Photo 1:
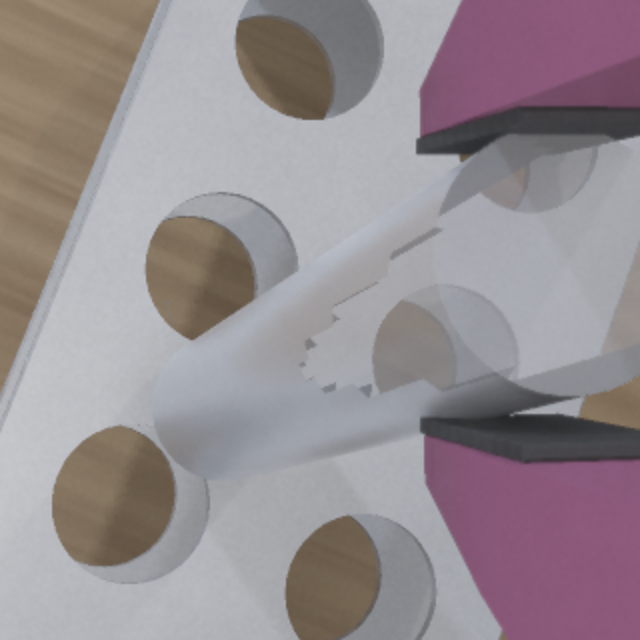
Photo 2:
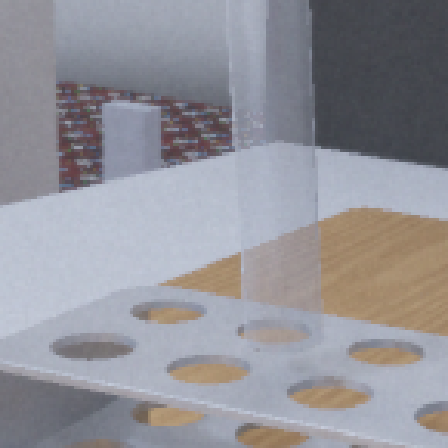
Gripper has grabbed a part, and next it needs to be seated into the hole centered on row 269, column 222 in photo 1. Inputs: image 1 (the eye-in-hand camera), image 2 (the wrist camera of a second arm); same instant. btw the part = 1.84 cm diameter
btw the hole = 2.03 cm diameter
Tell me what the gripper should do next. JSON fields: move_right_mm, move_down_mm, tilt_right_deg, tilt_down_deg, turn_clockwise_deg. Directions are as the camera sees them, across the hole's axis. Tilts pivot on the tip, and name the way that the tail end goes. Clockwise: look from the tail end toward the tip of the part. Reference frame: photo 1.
{"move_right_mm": 1.2, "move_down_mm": -18.1, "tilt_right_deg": -1, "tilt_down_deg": 4, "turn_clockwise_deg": 0}

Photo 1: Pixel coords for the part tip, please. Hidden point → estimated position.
(223, 408)

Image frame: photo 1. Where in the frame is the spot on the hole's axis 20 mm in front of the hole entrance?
(250, 256)

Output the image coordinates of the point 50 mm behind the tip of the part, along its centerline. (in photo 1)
(317, 367)

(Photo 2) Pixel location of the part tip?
(285, 342)

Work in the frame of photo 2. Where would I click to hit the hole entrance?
(209, 368)

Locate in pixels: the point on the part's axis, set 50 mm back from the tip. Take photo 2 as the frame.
(274, 136)

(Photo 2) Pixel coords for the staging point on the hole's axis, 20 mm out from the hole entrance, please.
(210, 289)

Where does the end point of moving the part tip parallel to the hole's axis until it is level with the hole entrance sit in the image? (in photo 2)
(284, 374)

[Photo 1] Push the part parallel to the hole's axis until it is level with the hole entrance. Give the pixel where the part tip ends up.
(213, 408)

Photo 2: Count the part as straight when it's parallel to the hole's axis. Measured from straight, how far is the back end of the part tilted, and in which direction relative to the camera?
2°, away from the camera
